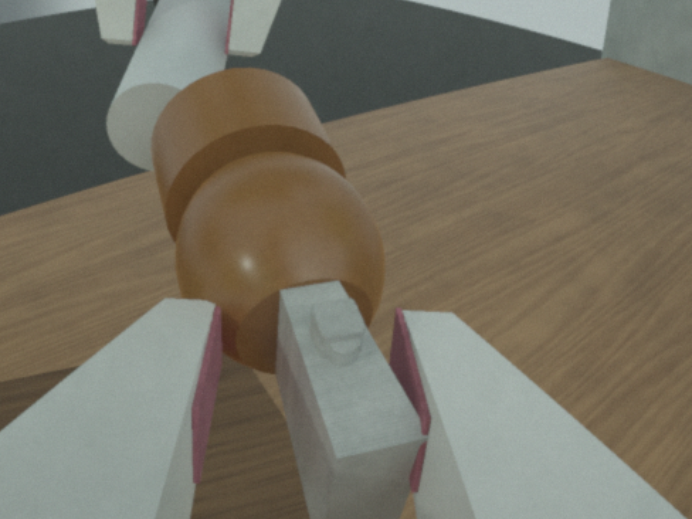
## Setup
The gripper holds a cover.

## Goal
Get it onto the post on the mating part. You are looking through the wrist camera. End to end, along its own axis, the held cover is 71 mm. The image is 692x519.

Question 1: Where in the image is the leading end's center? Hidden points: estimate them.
[233, 140]
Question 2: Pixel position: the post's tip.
[157, 128]
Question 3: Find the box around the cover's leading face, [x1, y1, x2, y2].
[150, 66, 314, 205]
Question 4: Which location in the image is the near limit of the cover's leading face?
[254, 67]
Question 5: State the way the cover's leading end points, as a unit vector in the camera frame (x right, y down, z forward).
[-0.26, -0.70, 0.67]
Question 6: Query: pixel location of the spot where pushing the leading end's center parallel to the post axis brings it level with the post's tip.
[238, 115]
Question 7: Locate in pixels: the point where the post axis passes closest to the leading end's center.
[149, 153]
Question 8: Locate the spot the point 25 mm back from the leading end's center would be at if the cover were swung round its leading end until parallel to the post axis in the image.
[219, 230]
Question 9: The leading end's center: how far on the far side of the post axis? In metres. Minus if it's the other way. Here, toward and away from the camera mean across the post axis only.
-0.0069
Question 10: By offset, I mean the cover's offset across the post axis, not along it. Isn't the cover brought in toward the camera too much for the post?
Yes
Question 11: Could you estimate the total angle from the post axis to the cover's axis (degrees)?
17.3
